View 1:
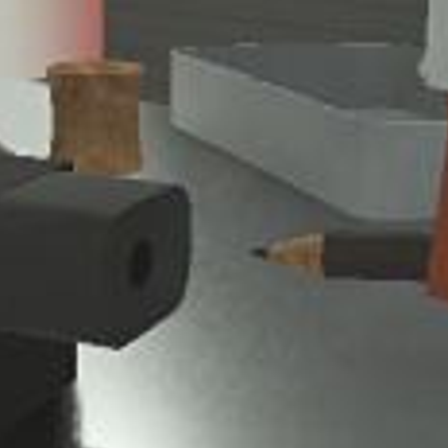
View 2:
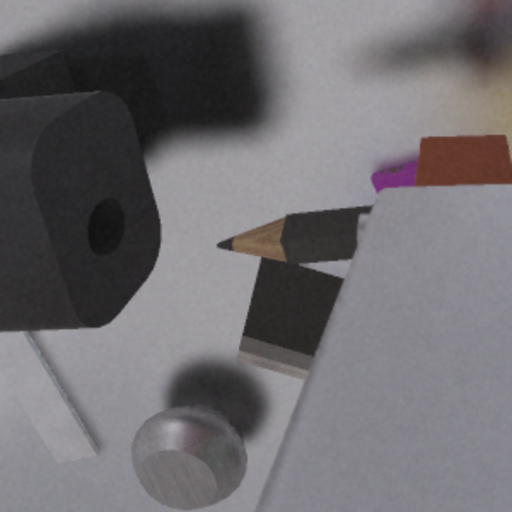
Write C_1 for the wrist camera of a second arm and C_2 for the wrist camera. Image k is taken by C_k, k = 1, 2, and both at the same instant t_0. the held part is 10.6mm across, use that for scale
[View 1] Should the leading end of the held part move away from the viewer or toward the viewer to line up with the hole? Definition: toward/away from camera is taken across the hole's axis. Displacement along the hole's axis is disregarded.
away
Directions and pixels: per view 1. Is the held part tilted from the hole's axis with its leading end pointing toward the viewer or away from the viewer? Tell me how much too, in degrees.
toward, 4°
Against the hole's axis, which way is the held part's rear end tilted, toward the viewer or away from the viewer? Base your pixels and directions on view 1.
away
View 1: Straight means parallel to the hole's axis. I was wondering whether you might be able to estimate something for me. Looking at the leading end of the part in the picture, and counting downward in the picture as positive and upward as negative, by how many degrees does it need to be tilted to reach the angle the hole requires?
-8°
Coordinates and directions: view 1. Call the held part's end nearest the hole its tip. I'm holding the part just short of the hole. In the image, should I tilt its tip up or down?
Up
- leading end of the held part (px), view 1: [251, 252]
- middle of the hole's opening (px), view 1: [140, 263]
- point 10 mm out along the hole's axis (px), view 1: [180, 269]
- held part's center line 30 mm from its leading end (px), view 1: [388, 255]
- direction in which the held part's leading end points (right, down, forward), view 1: [-0.93, -0.08, 0.35]
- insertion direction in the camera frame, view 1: [-0.89, -0.22, 0.40]
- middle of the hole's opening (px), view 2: [107, 227]
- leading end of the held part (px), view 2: [218, 245]
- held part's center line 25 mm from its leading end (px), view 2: [334, 234]
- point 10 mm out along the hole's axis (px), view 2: [151, 224]
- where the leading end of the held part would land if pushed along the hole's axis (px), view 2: [88, 252]
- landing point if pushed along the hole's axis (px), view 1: [138, 235]
